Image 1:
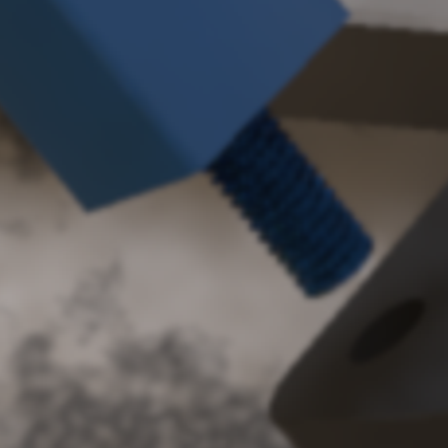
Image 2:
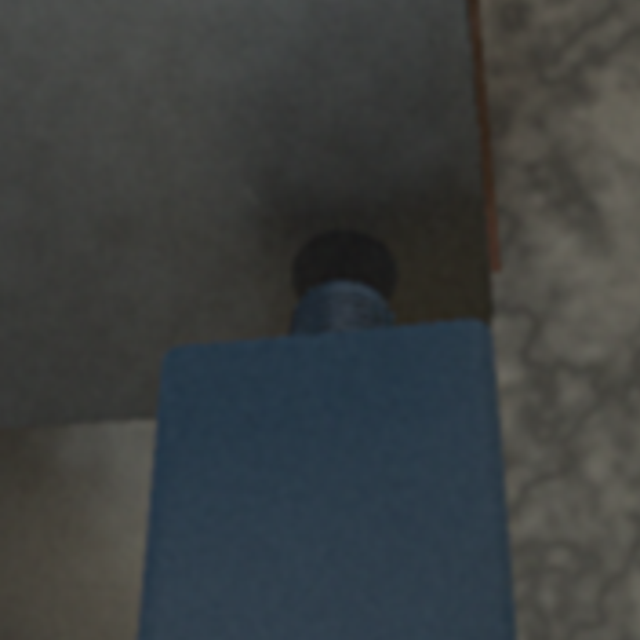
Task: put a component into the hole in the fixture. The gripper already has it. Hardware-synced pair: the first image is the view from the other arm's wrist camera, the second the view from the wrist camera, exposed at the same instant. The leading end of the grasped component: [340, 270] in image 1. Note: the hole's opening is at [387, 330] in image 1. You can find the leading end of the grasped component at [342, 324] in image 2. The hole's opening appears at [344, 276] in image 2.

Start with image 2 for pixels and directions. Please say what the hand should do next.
It's lined up and straight, so push it straight in.
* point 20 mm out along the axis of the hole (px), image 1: [275, 191]
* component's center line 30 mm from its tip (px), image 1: [164, 54]
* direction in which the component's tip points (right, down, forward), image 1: [0.62, 0.71, 0.33]
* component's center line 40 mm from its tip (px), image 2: [342, 614]
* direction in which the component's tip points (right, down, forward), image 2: [0.00, -0.32, 0.95]
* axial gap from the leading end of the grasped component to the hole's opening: 8.7 mm
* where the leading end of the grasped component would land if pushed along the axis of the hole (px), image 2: [342, 275]
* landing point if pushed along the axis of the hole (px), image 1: [388, 329]
